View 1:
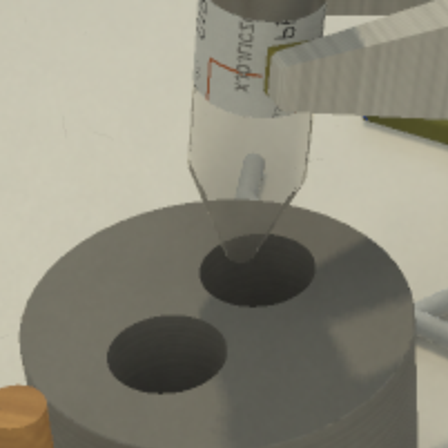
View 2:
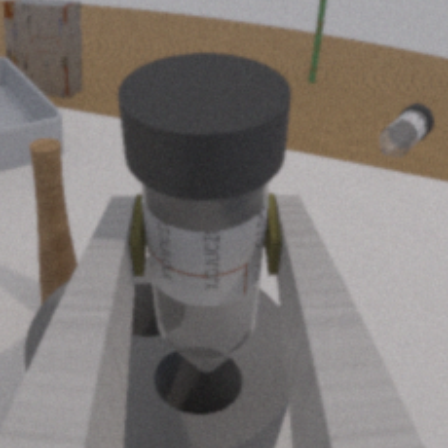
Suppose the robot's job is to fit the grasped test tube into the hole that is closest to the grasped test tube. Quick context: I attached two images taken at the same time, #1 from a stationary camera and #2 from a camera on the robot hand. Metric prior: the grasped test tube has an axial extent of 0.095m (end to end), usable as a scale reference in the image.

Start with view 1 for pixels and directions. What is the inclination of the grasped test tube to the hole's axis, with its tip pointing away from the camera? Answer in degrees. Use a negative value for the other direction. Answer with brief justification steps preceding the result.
If it were straight, the grasped test tube would be seen about 53° from end-on
It's seen about 52° from end-on
Its rear end leans 53 - 52 = 1° closer to the camera, so its tip points farther from the camera
So: 1
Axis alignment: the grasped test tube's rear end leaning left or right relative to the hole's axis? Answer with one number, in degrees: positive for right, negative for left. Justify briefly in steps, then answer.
Tip at (239, 253)
50 mm back along its center line: (256, 68)
If it were straight, that would be at (221, 66)
The difference has a component of 34.9 px right
At about 4.56 px/mm, that's 34.9 / 4.56 = 7.7 mm
Its rear end leans asin(7.7 / 50) = 9° that way, so its tip points left
So: 9
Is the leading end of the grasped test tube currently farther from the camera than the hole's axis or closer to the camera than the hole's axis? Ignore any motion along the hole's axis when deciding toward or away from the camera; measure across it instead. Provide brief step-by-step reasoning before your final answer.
View 1: tip at (239, 253), hole at (257, 269)
View 2: tip at (206, 362), hole at (198, 378)
Let g be the gap along the axis, d the offset away from view 1's camera, and s the offset to the right in view 1
s ≈ -3.9 mm
In view 1 it looks 4.1 mm out along the axis: 0.79 g + 0.61 d = 4.1
In view 2 it looks 2.1 mm across the axis (right is positive): 0.96 d - 0.28 s = 2.1
Solving: g = 4.4 mm, d = 1.0 mm
So: Farther
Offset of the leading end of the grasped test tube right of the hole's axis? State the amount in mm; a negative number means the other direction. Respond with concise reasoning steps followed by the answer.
Tip at (239, 253), hole at (257, 269)
Gap along the axis ≈ 4.3 mm
Pushed straight in, it lands at (241, 268)
Its miss has a component of 16.3 px left
Scale that way ≈ 4.2 px/mm
Offset = 16.3 / 4.2 = 3.9 mm
So: -3.9
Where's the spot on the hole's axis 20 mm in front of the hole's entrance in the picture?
(251, 199)
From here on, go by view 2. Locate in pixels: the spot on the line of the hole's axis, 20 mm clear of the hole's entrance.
(202, 336)
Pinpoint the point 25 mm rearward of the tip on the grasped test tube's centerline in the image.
(206, 315)
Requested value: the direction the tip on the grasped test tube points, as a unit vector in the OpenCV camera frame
[0.00, 0.81, 0.59]
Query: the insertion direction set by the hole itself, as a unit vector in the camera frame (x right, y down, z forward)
[-0.07, 0.88, 0.47]
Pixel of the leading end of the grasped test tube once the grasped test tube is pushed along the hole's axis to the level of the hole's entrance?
(205, 371)
